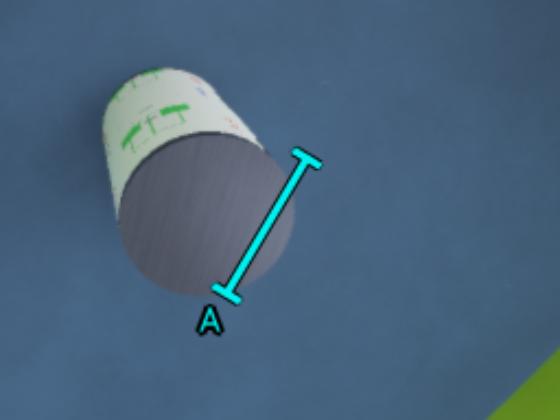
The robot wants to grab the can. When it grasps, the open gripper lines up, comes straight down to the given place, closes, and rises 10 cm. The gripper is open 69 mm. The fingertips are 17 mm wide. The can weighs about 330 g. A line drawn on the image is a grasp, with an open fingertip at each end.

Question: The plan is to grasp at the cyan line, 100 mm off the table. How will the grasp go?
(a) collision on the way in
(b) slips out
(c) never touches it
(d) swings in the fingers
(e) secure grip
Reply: b
